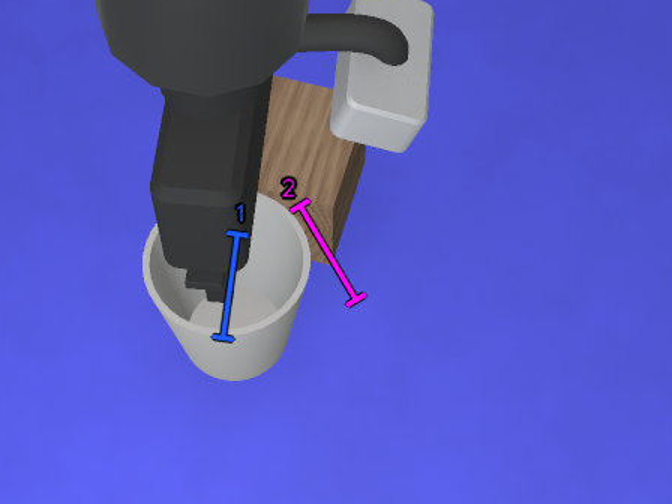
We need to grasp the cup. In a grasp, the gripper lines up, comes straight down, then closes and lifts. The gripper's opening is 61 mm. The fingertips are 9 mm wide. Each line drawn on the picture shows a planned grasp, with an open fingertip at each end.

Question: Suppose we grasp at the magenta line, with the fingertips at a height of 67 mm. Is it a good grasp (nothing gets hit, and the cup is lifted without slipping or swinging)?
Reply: No.
